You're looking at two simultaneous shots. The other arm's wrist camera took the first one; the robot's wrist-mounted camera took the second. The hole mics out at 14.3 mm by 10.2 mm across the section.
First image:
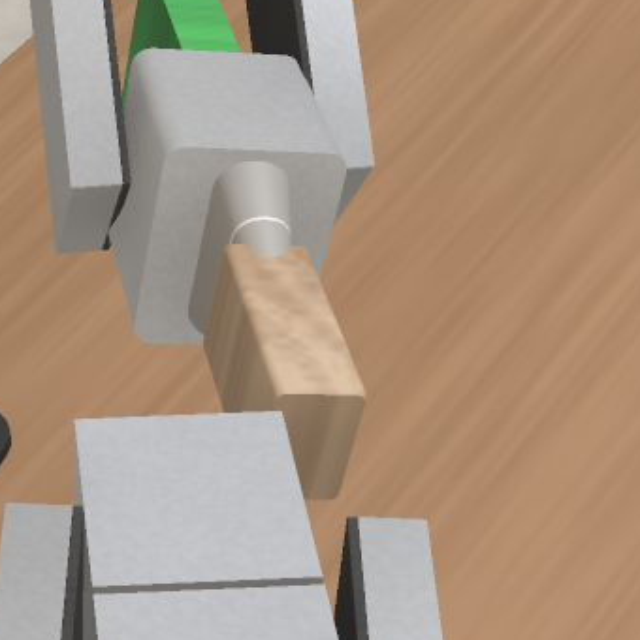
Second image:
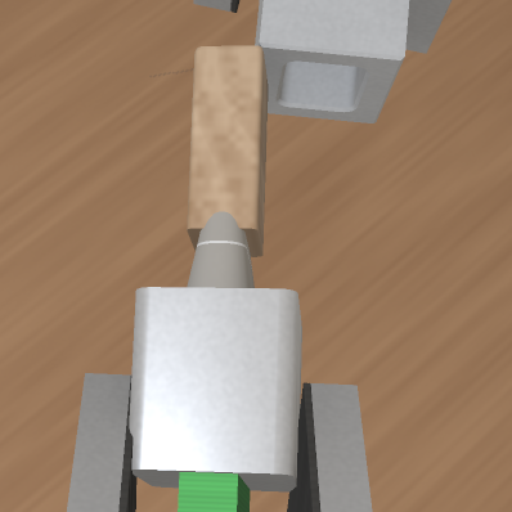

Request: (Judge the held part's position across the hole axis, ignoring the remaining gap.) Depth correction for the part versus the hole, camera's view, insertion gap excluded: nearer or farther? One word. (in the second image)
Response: farther
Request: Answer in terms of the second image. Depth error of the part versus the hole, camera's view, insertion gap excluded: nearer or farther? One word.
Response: nearer
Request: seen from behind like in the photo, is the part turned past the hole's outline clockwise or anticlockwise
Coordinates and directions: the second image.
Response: anticlockwise
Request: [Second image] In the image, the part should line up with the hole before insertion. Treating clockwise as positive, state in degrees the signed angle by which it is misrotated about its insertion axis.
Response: -7.3°
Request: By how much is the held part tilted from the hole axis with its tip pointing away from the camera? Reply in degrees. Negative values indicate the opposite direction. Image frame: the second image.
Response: 0.0
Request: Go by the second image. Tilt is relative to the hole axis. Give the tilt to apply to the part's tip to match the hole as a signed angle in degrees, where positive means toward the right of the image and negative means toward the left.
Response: +3.6°
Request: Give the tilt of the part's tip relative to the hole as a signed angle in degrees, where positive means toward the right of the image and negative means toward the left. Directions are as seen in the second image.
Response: -3.6°
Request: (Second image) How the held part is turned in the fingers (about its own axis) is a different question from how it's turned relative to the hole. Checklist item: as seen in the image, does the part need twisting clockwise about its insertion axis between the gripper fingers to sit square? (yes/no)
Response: Yes
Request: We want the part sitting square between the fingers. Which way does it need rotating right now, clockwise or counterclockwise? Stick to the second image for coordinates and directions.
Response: It needs rotating clockwise, by 7.3°.
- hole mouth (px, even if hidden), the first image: [173, 508]
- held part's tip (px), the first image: [308, 448]
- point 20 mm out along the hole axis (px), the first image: [151, 375]
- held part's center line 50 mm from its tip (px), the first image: [205, 162]
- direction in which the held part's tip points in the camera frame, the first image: [0.11, 0.64, -0.76]
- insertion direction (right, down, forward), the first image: [0.05, 0.65, -0.76]
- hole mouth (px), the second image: [321, 87]
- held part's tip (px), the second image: [232, 66]
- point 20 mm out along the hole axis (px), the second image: [307, 233]
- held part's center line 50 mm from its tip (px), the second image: [218, 457]
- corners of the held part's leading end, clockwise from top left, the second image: [195, 46], [261, 45], [267, 84], [205, 85]
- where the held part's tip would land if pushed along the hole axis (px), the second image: [233, 60]
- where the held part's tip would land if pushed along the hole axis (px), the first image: [309, 453]
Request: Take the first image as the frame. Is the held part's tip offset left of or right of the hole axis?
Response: right
